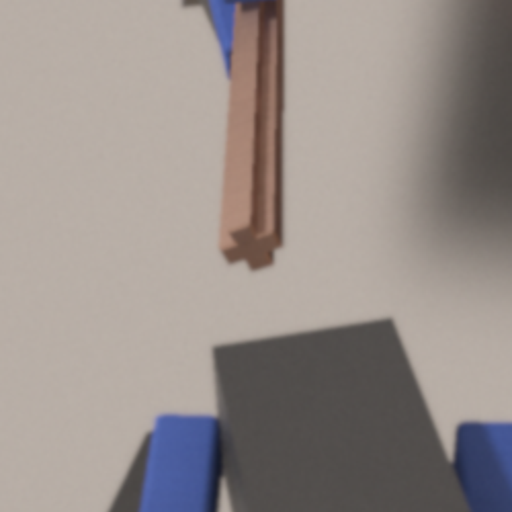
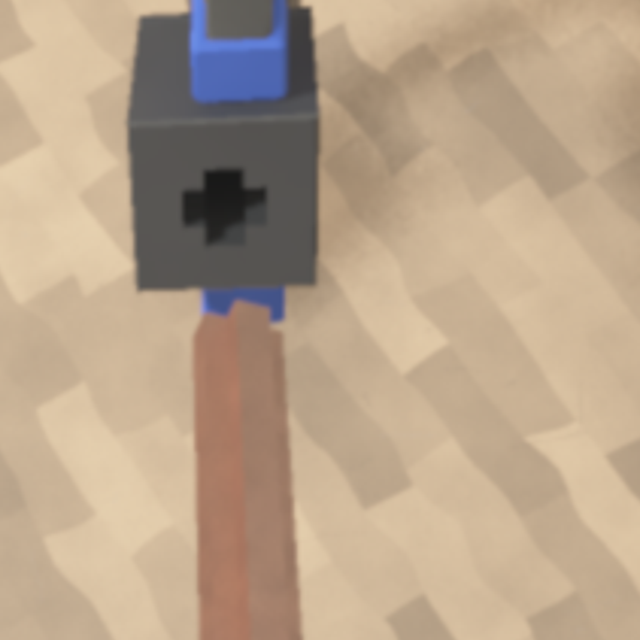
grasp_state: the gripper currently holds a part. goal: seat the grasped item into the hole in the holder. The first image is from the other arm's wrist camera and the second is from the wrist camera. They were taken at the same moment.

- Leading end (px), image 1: (250,249)
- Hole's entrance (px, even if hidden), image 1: (302,392)
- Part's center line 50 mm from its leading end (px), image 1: (257,61)
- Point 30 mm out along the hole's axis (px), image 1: (254,232)
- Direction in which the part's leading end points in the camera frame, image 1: [-0.03, 0.62, -0.78]
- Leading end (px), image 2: (237,331)
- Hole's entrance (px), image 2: (224,207)
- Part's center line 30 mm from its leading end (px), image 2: (247,561)
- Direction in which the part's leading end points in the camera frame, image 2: [0.04, -0.79, 0.61]
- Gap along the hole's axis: 28 mm
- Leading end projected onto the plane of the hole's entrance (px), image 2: (238,199)
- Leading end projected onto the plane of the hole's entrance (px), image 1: (295,402)
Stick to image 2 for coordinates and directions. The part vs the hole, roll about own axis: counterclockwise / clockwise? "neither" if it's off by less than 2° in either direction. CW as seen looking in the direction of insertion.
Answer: Clockwise
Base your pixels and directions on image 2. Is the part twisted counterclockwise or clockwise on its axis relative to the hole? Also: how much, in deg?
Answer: Clockwise, 22°
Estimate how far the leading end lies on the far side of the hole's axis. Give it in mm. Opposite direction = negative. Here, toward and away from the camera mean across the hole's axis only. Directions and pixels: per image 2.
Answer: -1
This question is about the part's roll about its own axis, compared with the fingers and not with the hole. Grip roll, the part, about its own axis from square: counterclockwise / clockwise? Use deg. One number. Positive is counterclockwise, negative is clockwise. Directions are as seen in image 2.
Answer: -22
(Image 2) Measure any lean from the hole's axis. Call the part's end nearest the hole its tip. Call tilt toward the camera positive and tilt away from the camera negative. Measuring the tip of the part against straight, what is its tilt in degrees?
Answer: +12°
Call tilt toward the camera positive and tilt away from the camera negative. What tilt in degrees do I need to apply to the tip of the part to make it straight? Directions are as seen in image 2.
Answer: -12°
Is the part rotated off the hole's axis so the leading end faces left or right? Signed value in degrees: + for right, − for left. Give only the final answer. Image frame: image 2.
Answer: -2
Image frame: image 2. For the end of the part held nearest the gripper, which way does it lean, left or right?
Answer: right
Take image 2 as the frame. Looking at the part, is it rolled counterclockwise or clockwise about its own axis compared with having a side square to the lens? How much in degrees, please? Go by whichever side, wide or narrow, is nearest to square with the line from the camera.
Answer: Clockwise, 23°
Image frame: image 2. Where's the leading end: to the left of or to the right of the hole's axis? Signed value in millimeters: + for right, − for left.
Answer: 2
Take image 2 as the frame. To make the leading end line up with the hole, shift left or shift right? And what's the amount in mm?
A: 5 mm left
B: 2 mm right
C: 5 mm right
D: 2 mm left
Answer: D
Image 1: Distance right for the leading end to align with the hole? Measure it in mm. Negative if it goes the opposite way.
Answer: 1
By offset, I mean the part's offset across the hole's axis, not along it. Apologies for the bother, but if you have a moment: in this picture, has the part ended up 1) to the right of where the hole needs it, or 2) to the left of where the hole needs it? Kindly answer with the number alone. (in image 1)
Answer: 2
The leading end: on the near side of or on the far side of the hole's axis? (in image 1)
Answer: Far side
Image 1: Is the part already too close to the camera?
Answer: No
